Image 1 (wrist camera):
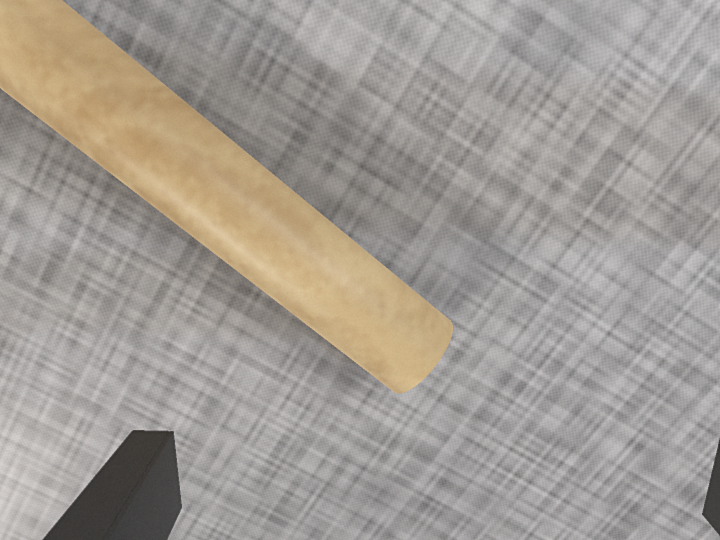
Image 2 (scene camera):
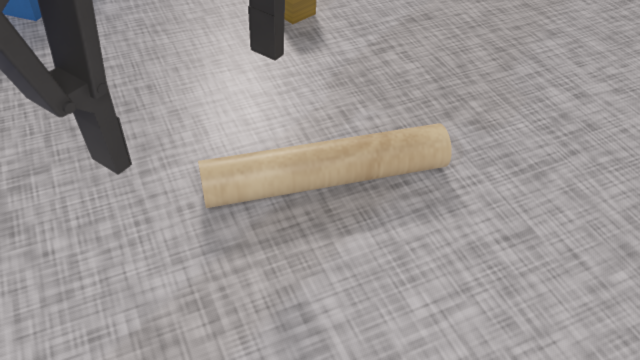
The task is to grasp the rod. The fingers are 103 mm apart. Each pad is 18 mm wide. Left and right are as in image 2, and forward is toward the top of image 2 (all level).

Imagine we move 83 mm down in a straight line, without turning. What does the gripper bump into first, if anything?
The table
